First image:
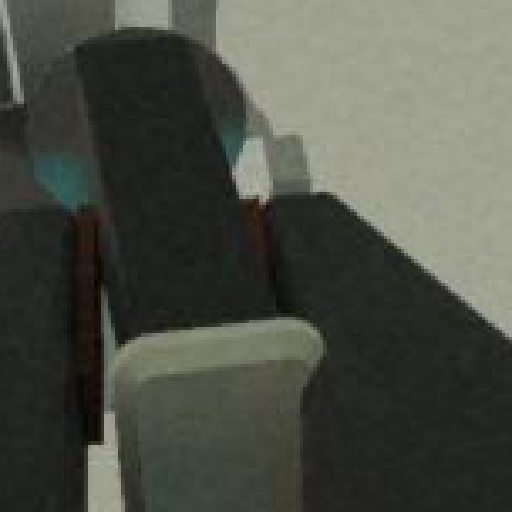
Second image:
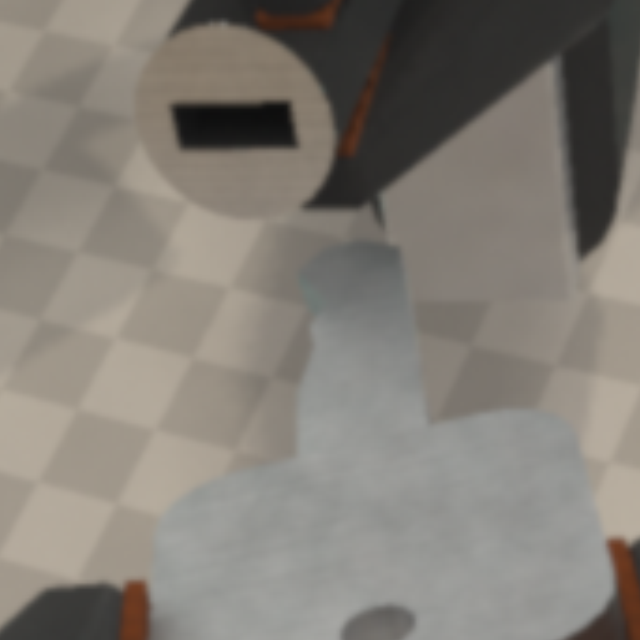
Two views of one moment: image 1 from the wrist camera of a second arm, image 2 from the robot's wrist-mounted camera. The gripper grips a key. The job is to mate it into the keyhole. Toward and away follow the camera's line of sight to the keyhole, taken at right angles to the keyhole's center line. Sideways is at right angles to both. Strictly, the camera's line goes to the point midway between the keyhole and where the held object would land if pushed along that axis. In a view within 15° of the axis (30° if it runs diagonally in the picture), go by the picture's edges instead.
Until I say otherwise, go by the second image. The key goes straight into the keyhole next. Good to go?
No. Swing the key's rear end 9.8 degrees left and 11.8 degrees away from the camera, pivoting on its tip. Roll it 6.7 degrees clockwise, as seen from its rear end. Shift the key 11 mm left and 5 mm toward the camera. Then guide it straight in.

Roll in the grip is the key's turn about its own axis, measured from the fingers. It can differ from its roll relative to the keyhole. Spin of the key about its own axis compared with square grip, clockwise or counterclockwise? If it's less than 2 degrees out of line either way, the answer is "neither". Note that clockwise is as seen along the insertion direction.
counterclockwise
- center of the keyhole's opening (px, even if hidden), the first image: (137, 130)
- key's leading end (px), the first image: (290, 198)
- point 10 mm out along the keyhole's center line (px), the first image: (118, 57)
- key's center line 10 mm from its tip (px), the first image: (253, 159)
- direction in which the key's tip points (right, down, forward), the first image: [0.28, 0.41, -0.87]
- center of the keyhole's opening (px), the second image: (234, 125)
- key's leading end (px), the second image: (348, 261)
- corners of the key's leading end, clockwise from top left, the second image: (326, 246), (359, 238), (369, 275), (336, 283)
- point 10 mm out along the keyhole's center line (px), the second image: (197, 196)
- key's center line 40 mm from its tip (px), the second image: (376, 555)
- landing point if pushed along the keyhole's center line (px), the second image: (350, 256)
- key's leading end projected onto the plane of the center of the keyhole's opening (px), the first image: (292, 203)

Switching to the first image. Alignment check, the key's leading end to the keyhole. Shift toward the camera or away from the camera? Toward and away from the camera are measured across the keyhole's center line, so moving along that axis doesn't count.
toward
